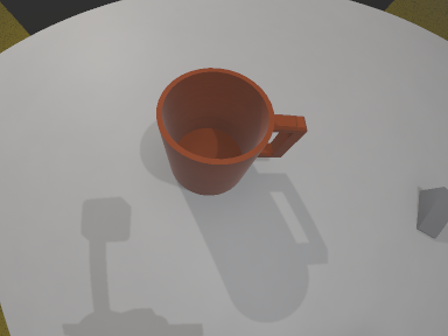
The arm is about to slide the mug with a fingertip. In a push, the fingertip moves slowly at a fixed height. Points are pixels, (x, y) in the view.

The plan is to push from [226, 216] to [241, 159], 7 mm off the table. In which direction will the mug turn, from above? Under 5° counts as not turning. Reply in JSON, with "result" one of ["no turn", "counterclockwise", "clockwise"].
{"result": "counterclockwise"}
